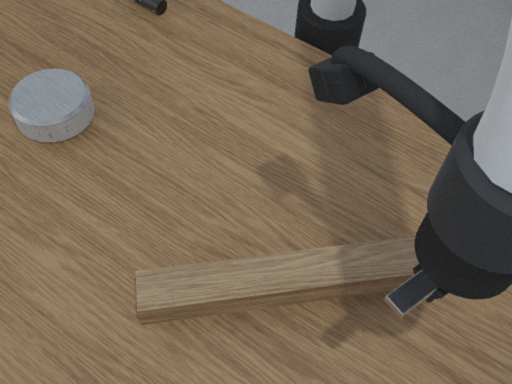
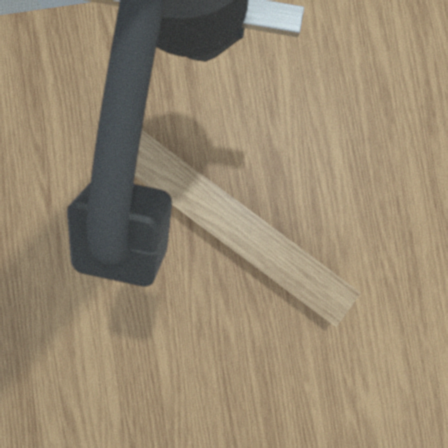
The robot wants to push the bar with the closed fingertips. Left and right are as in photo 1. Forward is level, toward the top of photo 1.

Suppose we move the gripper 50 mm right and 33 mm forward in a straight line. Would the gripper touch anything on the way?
No.
